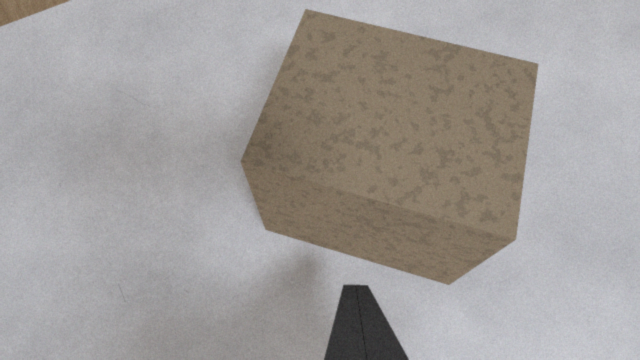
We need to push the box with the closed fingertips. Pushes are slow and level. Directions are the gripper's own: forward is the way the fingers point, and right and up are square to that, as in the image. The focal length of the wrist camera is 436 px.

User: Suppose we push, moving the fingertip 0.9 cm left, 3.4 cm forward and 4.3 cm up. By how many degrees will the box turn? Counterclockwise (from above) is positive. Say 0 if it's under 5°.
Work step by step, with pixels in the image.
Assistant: The push goes from (354, 296) to (327, 133).
In the image, it goes mostly up.
The center of mass is at (383, 158). Projected to the push's height, it's at (390, 135).
The push's line passes left of the center of mass.
Pushing up, left of the center of mass, turns it clockwise.
Answer: -29

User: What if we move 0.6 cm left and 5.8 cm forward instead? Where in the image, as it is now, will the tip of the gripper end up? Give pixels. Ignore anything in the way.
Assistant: (331, 226)
